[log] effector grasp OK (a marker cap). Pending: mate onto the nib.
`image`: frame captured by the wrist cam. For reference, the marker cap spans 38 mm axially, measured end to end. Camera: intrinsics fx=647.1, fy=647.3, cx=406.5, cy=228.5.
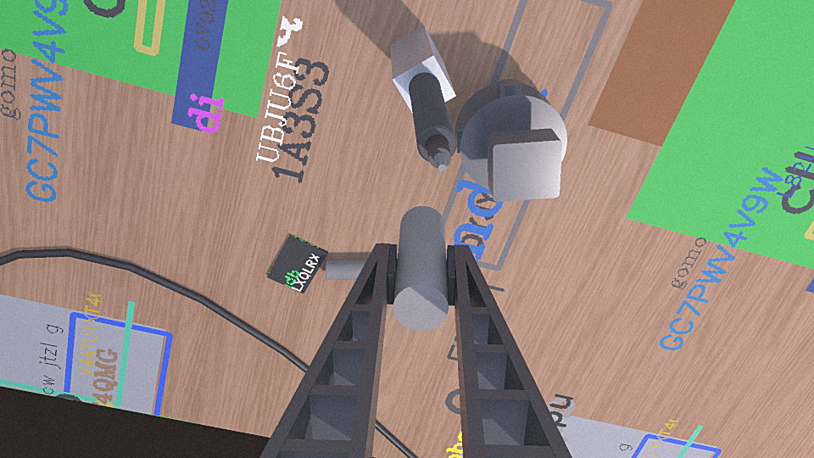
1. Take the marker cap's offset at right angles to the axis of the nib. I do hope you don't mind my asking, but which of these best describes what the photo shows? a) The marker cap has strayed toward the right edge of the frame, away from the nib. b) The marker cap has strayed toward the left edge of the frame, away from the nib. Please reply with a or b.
b
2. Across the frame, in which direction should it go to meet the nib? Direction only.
right
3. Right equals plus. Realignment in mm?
8 mm
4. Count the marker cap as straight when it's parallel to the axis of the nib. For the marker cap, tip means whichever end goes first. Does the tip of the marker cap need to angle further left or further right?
Further left
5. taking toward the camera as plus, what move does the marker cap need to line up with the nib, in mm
+5 mm
